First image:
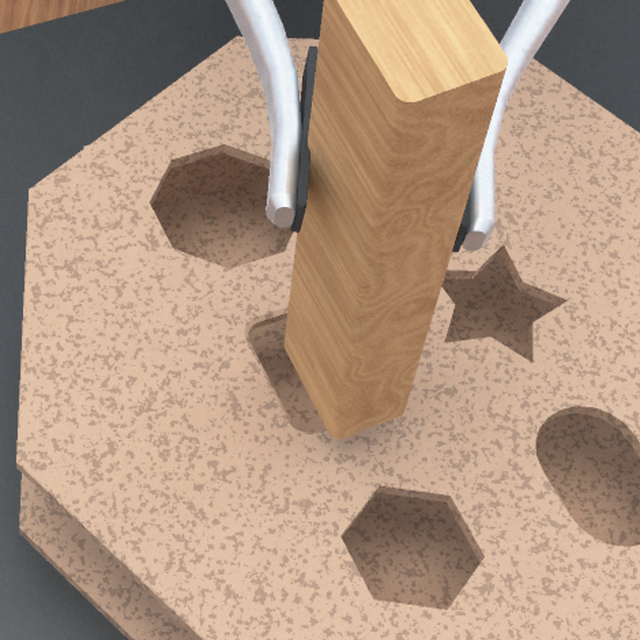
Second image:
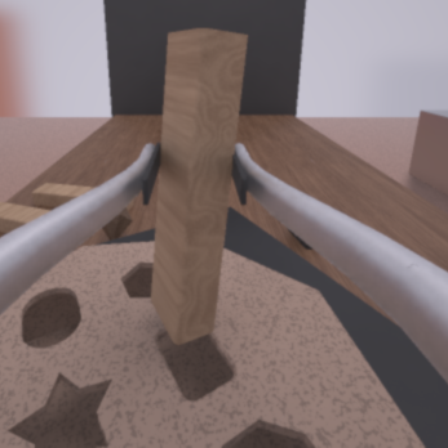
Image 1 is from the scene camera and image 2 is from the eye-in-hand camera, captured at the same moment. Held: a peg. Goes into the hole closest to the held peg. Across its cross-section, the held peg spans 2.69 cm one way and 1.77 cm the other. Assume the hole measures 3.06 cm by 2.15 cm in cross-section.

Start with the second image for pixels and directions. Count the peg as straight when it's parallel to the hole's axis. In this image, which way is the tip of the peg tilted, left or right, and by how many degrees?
Left, 5 degrees
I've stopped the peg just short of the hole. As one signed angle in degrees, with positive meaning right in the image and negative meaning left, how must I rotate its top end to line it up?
-5°
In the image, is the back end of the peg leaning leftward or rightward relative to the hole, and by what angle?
Rightward, 5°
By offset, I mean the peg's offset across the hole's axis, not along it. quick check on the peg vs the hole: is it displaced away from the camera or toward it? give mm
away from the camera, 9 mm
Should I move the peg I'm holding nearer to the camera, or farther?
I should move it nearer.
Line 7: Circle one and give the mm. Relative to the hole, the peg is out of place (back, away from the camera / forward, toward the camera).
Back, away from the camera, 9 mm
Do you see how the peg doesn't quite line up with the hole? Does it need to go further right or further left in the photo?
It needs to go further right.
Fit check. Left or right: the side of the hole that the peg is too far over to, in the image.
Left
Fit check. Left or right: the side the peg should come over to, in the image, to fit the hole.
Right
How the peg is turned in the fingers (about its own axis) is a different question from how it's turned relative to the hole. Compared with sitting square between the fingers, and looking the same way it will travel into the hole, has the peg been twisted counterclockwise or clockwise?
counterclockwise
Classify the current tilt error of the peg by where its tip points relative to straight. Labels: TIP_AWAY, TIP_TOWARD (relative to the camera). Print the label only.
TIP_TOWARD
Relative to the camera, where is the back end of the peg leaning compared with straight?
Away from the camera
